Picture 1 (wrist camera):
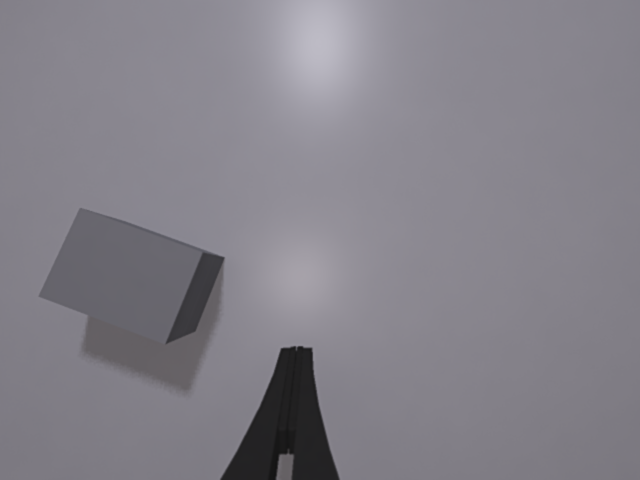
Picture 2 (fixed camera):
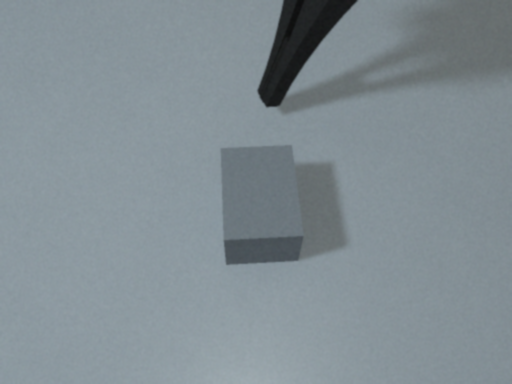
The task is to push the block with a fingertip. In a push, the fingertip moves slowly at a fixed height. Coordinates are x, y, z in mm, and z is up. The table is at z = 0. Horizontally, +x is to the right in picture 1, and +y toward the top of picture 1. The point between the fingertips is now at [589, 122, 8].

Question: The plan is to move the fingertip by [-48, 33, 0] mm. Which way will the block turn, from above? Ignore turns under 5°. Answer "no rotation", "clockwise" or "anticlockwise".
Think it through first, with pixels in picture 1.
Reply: The push goes from [297, 355] to [167, 263].
In picture 1, it goes mostly left.
The center of mass is at [142, 274]. Projected to the push's height, it's at [147, 274].
The push's line passes above the center of mass.
Pushing left, above the center of mass, turns it counterclockwise.
Answer: anticlockwise
